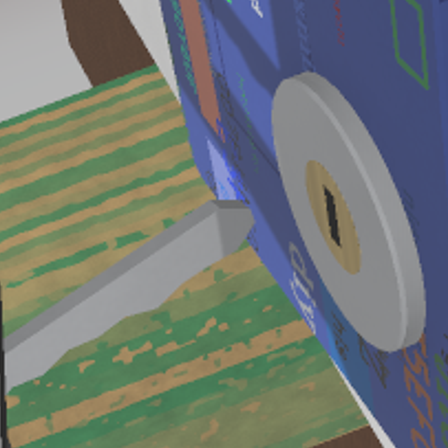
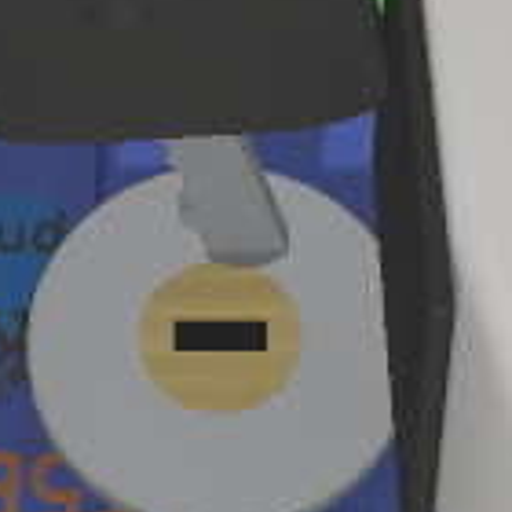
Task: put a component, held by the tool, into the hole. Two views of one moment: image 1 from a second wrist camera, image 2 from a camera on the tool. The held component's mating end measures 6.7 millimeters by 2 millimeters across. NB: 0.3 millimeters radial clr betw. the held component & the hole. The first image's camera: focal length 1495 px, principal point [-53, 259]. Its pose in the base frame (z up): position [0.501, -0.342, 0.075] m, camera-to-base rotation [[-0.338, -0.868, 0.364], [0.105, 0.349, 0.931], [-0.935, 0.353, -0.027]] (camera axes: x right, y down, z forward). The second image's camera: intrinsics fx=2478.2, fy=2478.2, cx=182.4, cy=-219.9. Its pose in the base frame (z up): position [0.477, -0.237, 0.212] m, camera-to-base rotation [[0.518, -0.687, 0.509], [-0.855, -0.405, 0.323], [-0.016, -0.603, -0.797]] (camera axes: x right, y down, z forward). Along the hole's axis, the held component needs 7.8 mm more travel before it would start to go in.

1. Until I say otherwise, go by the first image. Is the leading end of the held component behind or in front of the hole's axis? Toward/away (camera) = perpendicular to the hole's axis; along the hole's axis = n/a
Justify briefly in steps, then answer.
The first image: tip at [247, 211], hole at [332, 217]
The second image: tip at [249, 254], hole at [220, 336]
Let g be the gap along the axis, d the offset away from the first image's camera, and s the offset downward in the first image
s ≈ -3.7 mm
In the first image it looks 7.8 mm out along the axis: 0.96 g + 0.27 d = 7.8
In the second image it looks 2.2 mm across the axis (right is positive): -0.65 d - 0.76 s = 2.2
Solving: g = 7.9 mm, d = 0.9 mm
Answer: Behind

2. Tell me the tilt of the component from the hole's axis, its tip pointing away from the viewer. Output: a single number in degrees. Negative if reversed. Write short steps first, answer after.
If it were straight, the component would be seen about 77° from end-on
It's seen about 74° from end-on
Its rear end leans 77 - 74 = 3° toward the viewer, so its tip points away from the viewer
Answer: 3

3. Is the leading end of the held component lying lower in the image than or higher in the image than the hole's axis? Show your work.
Tip at [247, 211], hole at [332, 217]
Gap along the axis ≈ 7.8 mm
Pushed straight in, it lands at [317, 184]
Its miss has a component of 35.8 px toward the top of the picture
Scale that way ≈ 9.58 px/mm
Offset = 35.8 / 9.58 = 3.7 mm
Answer: Higher

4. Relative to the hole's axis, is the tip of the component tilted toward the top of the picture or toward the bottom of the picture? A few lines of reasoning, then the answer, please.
Tip at [247, 211]
20 mm back along its center line: [90, 317]
If it were straight, that would be at [68, 278]
The difference has a component of 44.2 px toward the bottom of the picture
At about 9.63 px/mm, that's 44.2 / 9.63 = 4.6 mm
Its rear end leans asin(4.6 / 20) = 13° that way, so its tip points toward the top of the picture
Answer: Up

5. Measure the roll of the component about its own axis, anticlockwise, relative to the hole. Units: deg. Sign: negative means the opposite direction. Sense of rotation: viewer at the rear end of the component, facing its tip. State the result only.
0

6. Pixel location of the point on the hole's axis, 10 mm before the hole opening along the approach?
[242, 250]

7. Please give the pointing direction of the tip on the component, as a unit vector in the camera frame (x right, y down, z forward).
[0.83, -0.55, 0.09]

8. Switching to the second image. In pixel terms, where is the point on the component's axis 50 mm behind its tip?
[137, 29]

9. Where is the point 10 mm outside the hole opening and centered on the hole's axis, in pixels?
[219, 279]

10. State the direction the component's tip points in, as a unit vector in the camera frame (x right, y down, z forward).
[0.15, 0.43, 0.89]

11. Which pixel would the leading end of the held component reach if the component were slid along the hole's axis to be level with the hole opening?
[248, 298]
